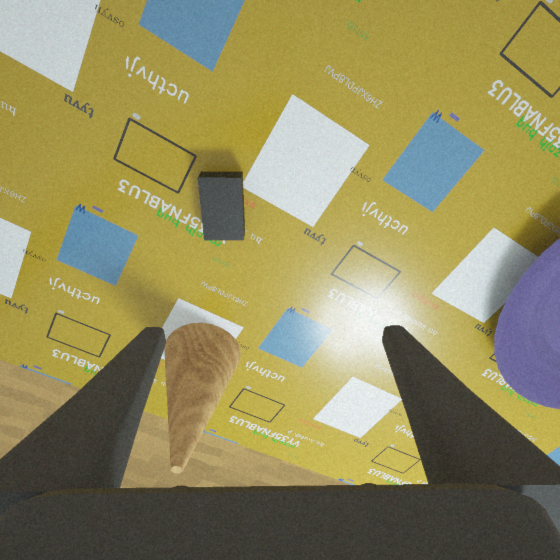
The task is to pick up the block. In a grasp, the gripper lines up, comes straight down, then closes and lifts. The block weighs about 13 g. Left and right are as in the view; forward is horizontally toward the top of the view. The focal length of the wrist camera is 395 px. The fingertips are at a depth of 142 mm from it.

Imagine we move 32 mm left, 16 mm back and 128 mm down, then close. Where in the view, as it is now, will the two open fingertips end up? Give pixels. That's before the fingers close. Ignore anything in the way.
(164, 229) and (284, 229)

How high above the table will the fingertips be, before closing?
7 mm

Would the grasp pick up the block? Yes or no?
Yes

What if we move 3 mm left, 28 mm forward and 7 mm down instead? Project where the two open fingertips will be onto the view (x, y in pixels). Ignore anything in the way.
(147, 257) and (379, 256)

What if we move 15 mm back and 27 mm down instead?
(184, 323) and (363, 322)

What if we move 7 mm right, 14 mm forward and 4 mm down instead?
(180, 295) and (404, 294)

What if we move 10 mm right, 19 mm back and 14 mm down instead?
(203, 350) and (391, 348)

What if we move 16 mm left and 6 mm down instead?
(124, 325) and (335, 323)

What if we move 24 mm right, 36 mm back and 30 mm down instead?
(242, 353) and (407, 351)

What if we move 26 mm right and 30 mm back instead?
(241, 394) and (436, 392)
